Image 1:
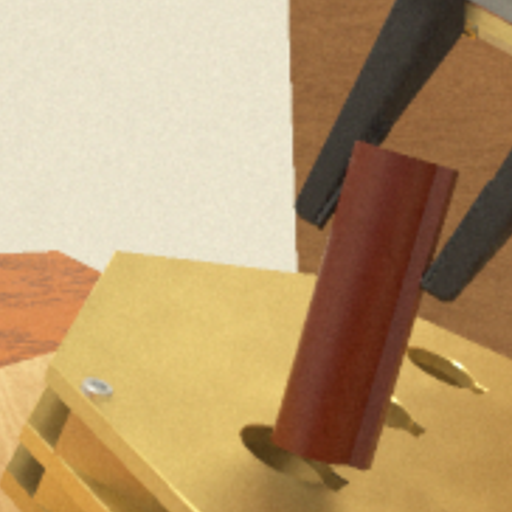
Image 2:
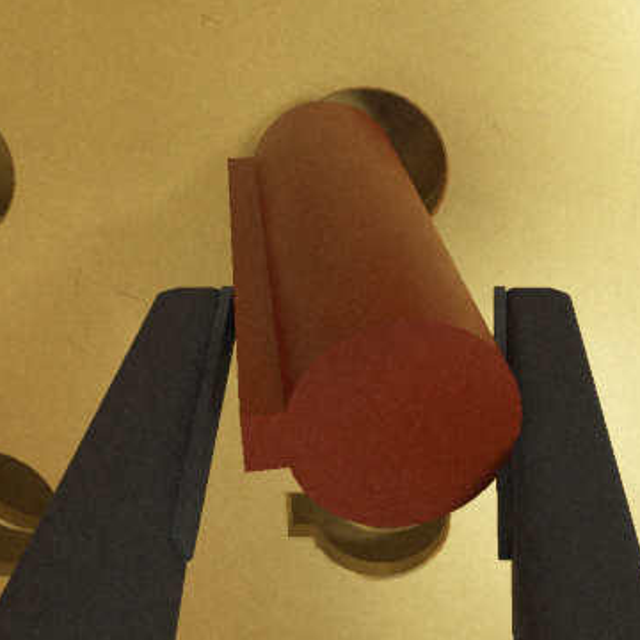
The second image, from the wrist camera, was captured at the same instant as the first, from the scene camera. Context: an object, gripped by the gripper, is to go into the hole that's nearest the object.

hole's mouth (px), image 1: (287, 452)
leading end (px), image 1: (313, 450)
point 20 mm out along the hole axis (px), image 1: (325, 376)
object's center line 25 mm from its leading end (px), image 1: (345, 342)
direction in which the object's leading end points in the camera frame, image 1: [-0.28, 0.94, 0.17]
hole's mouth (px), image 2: (366, 170)
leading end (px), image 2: (325, 171)
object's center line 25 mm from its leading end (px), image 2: (346, 238)
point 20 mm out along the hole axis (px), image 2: (351, 199)
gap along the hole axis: 3.9 mm
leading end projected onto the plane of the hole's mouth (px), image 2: (329, 166)
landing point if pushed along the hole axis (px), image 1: (306, 465)
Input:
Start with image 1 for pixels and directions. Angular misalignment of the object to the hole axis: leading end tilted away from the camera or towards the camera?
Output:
towards
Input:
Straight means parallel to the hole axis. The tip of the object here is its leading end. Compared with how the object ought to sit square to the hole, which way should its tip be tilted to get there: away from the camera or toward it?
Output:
Away from the camera
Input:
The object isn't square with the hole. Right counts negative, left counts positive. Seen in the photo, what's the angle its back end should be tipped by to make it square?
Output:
-10°
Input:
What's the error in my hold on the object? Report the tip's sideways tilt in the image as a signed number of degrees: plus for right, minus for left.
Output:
10°
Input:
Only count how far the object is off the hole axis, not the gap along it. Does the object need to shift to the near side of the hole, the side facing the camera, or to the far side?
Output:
far
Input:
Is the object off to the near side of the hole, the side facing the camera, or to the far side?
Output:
near
